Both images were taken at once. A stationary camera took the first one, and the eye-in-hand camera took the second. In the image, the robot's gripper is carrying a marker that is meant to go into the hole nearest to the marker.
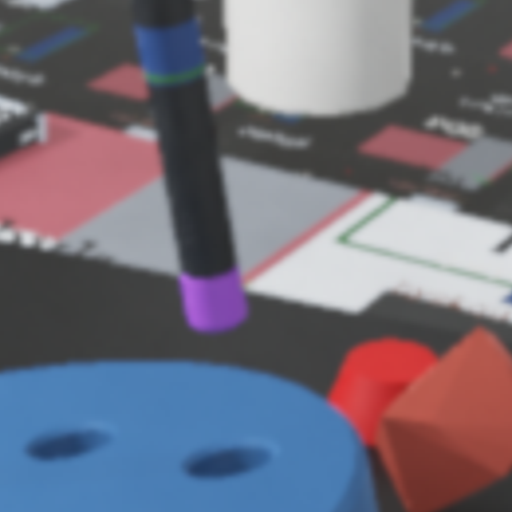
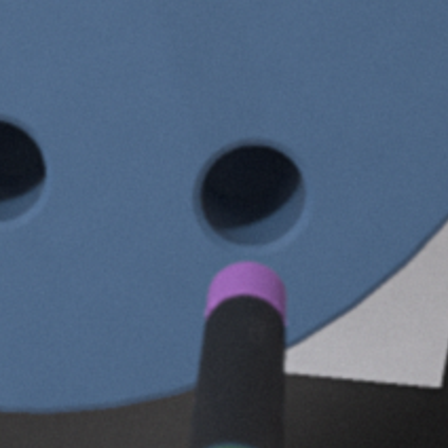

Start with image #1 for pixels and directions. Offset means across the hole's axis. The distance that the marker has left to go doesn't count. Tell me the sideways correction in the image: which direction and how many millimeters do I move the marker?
Left, 4 mm
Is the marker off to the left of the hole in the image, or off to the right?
It's off to the right.
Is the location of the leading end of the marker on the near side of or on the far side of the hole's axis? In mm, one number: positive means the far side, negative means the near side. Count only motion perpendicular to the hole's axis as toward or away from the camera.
-6
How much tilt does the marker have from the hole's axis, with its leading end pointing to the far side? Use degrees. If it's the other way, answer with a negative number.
8
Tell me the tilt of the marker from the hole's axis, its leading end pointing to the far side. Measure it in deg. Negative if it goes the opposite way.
8
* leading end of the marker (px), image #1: [218, 320]
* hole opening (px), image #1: [230, 457]
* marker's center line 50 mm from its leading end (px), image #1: [175, 74]
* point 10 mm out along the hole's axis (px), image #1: [220, 411]
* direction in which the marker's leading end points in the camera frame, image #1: [0.11, 0.83, 0.55]
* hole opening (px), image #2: [253, 198]
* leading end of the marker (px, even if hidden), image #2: [247, 294]
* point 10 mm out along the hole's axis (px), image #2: [258, 214]
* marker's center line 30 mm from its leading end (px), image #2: [239, 396]
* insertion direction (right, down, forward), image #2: [0.05, -0.35, 0.94]
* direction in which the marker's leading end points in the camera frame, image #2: [0.15, -0.45, 0.88]
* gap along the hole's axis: 31 mm
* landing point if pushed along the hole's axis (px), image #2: [235, 236]
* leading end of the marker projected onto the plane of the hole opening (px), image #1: [249, 465]
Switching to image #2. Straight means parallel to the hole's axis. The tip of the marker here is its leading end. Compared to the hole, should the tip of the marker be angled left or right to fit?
Left.
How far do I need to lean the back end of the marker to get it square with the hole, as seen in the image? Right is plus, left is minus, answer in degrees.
7°
